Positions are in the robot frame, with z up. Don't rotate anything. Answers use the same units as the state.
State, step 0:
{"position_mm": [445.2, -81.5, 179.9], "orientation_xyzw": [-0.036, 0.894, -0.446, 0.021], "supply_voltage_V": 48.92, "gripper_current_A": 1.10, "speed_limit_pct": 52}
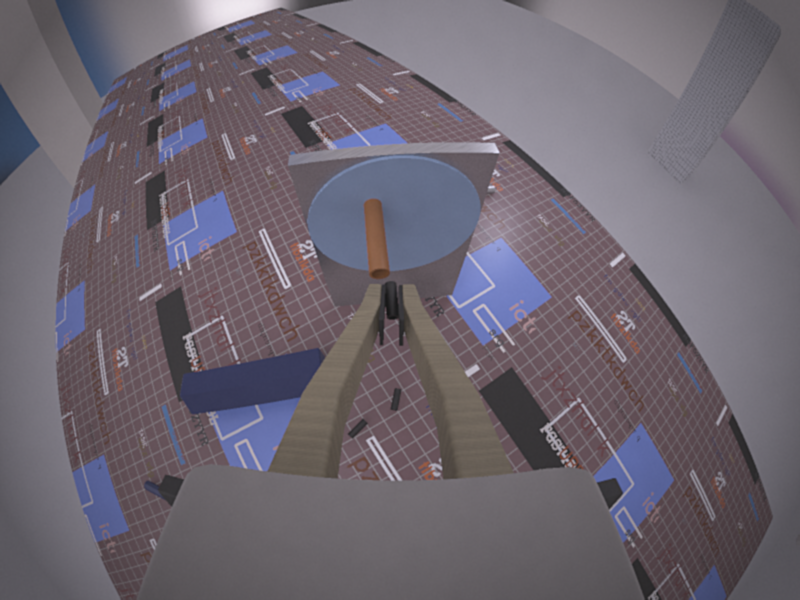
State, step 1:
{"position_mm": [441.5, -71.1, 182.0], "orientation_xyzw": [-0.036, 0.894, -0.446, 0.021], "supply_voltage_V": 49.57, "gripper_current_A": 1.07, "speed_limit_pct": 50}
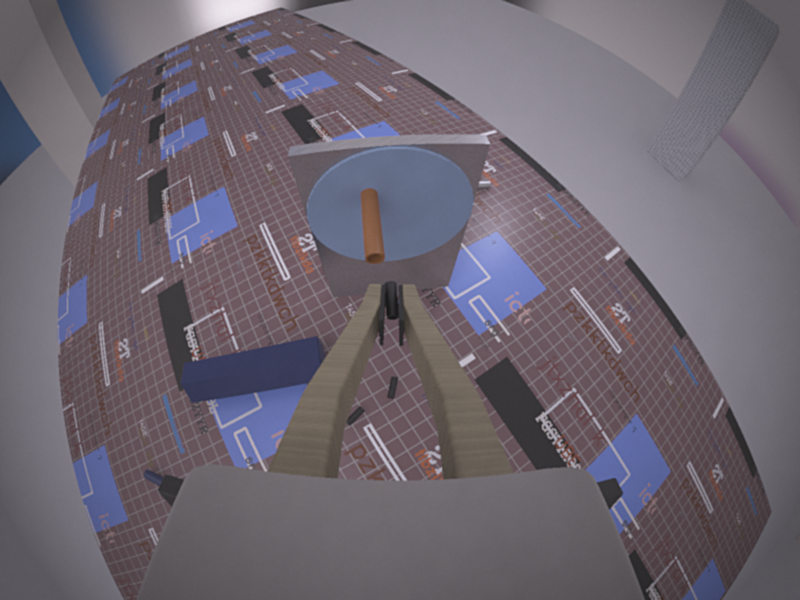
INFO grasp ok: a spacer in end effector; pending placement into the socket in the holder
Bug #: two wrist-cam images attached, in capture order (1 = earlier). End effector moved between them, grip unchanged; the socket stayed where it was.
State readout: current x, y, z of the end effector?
[441.5, -71.1, 182.0]
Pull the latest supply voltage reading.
49.57 V
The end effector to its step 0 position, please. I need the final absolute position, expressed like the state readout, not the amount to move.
[445.2, -81.5, 179.9]
